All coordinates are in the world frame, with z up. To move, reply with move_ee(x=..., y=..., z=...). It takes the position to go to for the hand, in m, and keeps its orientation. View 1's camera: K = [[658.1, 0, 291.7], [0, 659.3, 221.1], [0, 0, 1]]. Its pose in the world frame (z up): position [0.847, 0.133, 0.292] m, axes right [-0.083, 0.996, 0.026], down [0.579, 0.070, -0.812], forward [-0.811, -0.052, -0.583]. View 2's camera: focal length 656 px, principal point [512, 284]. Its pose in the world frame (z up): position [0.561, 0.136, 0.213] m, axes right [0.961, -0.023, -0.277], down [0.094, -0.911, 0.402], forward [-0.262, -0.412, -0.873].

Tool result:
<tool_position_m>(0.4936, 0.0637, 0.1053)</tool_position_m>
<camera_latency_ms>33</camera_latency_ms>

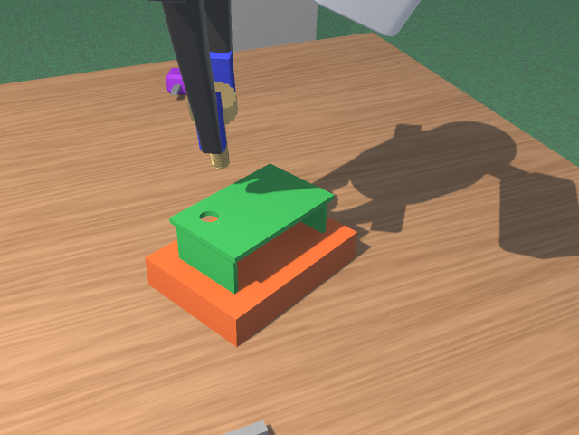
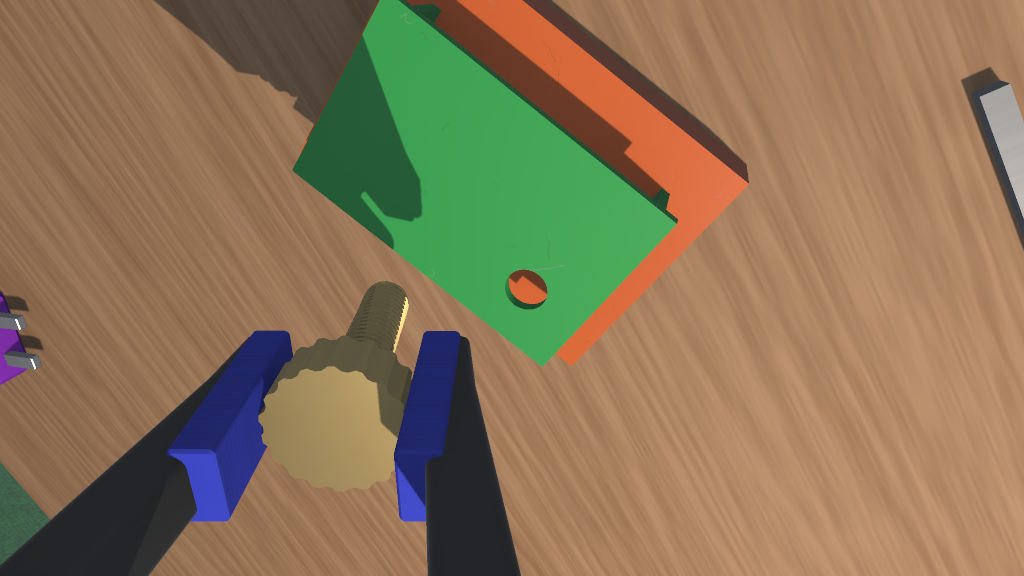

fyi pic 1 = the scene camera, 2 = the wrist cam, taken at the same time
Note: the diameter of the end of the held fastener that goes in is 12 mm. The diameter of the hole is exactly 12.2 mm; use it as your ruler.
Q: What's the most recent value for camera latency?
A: 33 ms
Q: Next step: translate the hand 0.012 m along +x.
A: move_ee(x=0.5056, y=0.0637, z=0.1053)
